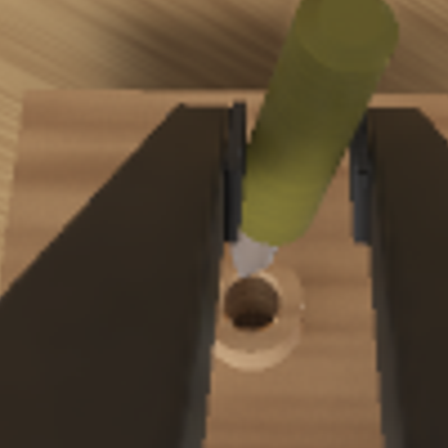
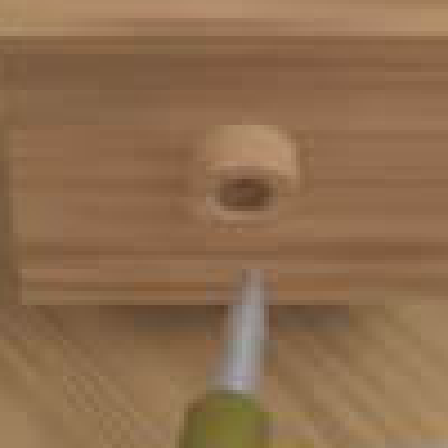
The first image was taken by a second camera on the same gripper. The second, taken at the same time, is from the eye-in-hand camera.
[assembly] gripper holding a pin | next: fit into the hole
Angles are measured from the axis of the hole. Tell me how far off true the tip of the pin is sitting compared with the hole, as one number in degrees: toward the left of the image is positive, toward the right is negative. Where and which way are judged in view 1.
11°
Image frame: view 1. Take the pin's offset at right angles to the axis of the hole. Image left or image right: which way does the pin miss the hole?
Image left
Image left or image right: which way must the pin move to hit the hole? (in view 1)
Image right
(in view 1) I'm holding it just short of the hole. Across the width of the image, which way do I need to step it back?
To the right.
